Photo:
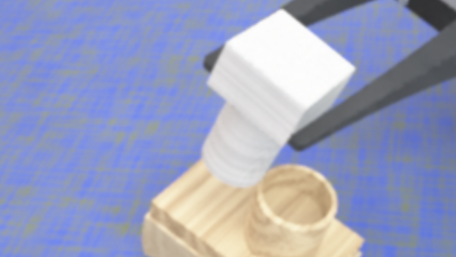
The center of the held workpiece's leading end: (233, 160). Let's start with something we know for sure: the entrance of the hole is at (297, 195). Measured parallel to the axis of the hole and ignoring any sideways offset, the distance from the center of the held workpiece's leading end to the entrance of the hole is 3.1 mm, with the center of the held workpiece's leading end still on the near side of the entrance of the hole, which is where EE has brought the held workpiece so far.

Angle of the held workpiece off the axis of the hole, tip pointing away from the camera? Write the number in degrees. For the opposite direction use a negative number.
-4
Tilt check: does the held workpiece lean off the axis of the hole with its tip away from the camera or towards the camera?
Towards
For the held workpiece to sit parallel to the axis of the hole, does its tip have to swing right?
Yes
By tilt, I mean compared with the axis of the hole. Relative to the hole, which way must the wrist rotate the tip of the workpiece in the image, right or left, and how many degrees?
Right, 10 degrees
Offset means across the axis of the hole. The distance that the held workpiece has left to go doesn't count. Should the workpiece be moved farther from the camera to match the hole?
No
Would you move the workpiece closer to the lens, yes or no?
Yes
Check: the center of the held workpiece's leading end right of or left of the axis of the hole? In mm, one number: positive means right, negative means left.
-24
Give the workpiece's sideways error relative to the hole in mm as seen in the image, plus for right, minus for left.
-24 mm
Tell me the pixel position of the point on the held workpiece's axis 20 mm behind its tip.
(256, 120)
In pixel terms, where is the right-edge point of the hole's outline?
(331, 206)
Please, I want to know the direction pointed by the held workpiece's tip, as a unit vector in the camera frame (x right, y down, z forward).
[-0.37, 0.62, 0.69]
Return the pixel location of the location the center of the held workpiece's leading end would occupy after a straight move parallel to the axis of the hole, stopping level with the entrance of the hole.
(231, 166)
